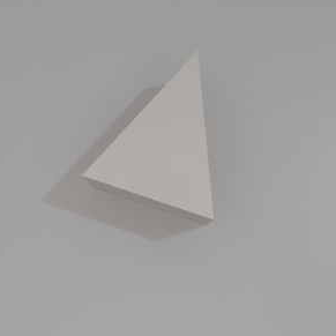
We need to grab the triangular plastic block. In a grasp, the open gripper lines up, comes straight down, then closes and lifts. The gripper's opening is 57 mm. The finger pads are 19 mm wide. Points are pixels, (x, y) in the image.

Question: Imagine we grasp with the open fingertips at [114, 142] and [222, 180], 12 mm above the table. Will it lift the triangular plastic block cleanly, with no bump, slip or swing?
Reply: Yes
